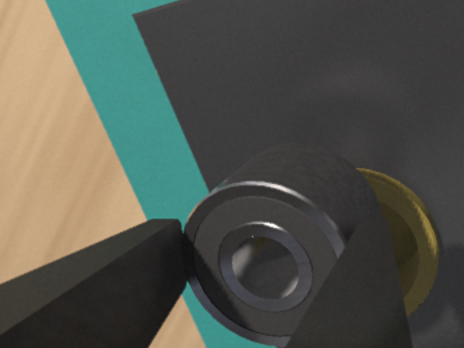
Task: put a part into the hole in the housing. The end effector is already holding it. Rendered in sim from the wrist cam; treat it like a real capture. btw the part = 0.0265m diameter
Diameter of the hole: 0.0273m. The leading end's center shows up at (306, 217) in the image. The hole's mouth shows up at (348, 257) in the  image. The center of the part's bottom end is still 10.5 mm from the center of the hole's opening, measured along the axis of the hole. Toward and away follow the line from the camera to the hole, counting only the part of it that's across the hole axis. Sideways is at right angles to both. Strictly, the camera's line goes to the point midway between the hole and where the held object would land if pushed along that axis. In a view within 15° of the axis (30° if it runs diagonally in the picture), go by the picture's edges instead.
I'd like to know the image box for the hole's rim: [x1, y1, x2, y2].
[277, 193, 419, 319]
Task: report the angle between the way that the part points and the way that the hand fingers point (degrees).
7.7°
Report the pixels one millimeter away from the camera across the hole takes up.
4.7
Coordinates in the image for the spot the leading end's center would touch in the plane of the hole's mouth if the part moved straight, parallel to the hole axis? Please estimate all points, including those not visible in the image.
(325, 184)
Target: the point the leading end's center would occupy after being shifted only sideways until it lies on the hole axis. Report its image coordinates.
(332, 299)
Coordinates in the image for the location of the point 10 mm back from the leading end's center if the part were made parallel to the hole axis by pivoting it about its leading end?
(282, 258)
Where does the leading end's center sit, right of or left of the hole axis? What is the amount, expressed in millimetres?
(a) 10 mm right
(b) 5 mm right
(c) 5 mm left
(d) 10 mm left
d
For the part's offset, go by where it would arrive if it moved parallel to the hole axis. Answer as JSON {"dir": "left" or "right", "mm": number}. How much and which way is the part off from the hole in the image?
{"dir": "left", "mm": 10}
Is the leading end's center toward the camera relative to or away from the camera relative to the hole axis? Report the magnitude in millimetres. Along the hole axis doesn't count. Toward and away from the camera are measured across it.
Toward, 12 mm
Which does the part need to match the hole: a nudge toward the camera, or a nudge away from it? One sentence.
It needs a nudge away from the camera.
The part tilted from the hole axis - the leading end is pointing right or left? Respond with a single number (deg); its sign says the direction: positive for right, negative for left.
6.7
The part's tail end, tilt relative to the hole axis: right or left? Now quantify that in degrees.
Left, 6.7°
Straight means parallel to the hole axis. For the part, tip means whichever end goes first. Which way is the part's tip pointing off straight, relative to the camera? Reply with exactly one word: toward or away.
toward
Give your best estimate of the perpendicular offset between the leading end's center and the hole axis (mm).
16 mm
